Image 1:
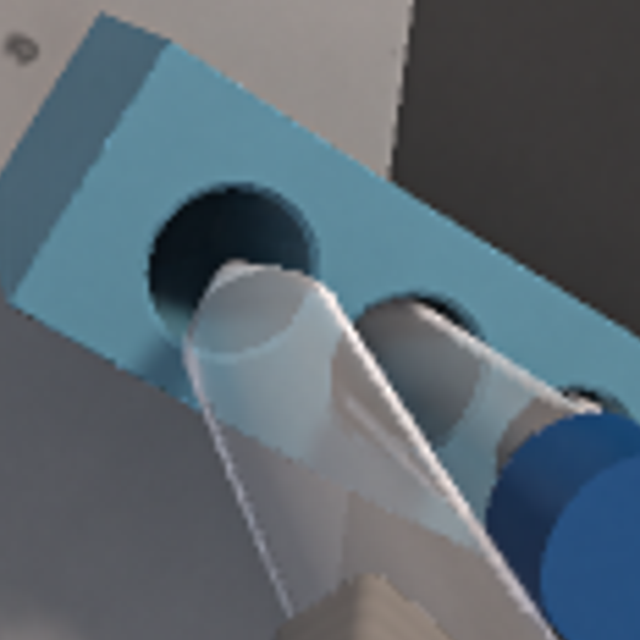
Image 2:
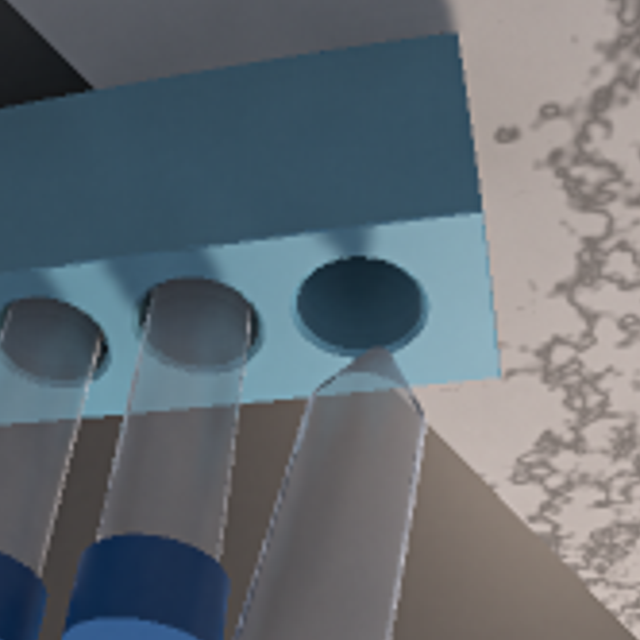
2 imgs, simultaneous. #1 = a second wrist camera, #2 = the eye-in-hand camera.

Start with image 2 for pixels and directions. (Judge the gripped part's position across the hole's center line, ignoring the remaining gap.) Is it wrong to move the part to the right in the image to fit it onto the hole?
Yes

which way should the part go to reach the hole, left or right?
left

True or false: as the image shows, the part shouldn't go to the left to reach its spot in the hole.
False

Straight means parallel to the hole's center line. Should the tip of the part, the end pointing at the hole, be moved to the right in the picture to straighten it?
No

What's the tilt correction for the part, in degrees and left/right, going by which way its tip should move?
7° left

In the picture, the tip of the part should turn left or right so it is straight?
left

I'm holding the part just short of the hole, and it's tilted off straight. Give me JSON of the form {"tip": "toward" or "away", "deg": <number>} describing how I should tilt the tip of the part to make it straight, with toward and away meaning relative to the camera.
{"tip": "toward", "deg": 10}
